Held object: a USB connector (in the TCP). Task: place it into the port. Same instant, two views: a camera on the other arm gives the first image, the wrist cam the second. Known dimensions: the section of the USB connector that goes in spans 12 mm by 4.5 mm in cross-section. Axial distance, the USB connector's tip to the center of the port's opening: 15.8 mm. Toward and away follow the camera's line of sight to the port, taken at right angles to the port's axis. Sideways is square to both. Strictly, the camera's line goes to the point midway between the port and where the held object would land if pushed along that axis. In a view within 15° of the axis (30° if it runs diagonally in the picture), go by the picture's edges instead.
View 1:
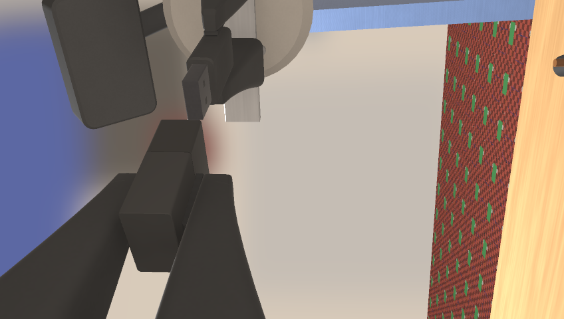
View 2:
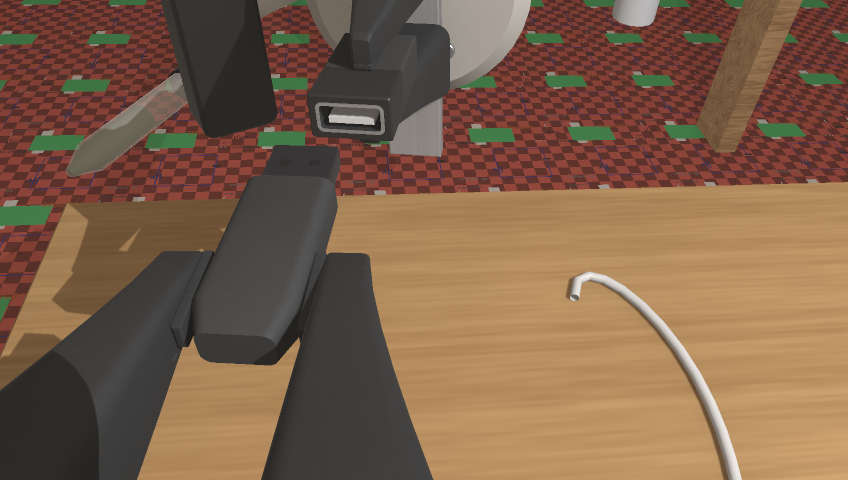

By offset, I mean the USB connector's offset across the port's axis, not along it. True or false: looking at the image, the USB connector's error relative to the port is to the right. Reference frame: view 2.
False
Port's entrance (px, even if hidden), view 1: (186, 148)
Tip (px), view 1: (192, 101)
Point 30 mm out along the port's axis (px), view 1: (206, 88)
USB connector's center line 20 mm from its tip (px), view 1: (207, 71)
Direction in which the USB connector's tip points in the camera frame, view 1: [-0.07, 0.56, -0.82]
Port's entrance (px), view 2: (350, 118)
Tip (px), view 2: (308, 155)
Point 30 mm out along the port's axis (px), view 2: (308, 205)
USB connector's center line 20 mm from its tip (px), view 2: (282, 223)
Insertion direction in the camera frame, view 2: [0.15, -0.63, 0.76]
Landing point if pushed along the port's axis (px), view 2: (330, 113)
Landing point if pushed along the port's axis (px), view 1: (180, 134)
